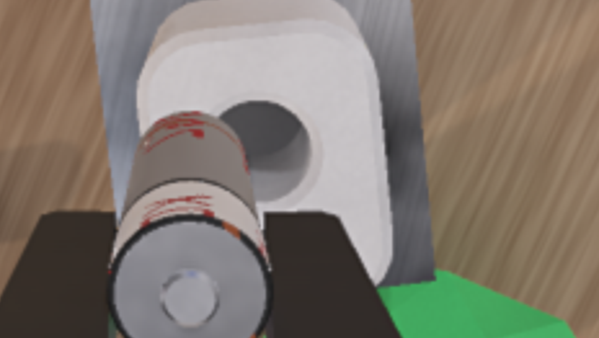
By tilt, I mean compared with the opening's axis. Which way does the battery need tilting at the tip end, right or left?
Right
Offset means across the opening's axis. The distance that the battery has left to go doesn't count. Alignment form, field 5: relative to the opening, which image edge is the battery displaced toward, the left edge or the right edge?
Left edge
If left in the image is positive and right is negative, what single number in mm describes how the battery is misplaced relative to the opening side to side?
+6 mm
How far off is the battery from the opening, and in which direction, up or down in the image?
2 mm up
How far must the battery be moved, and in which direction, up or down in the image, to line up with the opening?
2 mm down
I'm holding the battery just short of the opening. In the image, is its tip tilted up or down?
Down
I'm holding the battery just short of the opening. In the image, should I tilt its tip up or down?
Up
